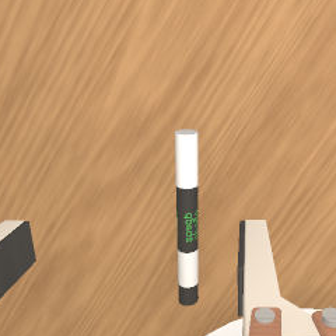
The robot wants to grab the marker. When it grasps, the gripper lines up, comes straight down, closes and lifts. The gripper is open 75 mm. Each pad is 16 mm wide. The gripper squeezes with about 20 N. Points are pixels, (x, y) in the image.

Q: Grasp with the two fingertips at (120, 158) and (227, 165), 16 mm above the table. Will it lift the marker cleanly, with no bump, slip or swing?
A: No
